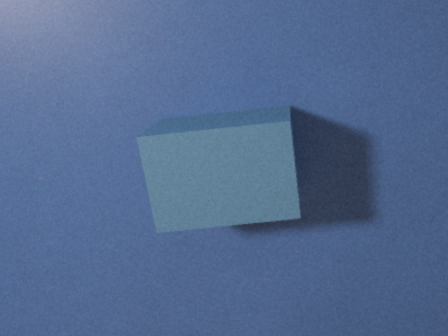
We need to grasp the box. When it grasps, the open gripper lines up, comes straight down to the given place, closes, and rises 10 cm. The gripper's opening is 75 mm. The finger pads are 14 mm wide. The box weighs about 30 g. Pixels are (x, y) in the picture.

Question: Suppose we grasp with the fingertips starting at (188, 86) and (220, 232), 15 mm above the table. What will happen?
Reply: It's held firmly, and lifts cleanly.
